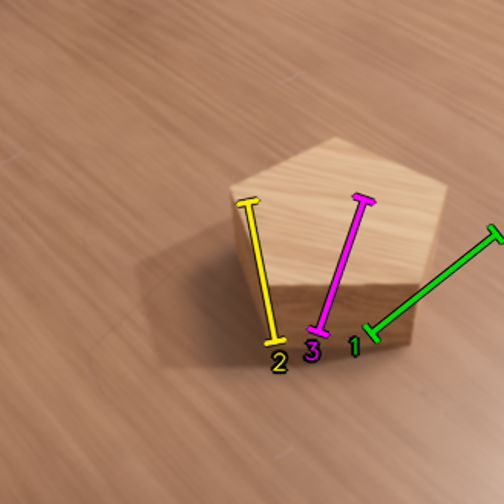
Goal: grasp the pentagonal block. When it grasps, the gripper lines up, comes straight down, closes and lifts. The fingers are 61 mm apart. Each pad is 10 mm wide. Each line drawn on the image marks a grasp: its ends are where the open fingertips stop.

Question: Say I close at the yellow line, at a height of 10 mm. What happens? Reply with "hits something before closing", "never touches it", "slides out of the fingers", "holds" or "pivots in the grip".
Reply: holds
